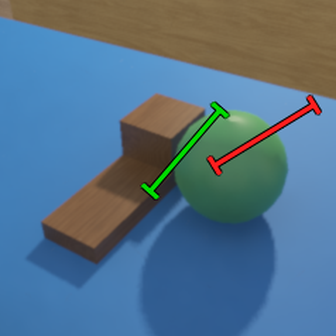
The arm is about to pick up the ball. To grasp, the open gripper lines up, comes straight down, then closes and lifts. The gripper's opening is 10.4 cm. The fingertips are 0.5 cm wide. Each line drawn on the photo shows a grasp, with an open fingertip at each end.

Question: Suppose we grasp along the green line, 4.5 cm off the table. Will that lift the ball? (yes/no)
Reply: no
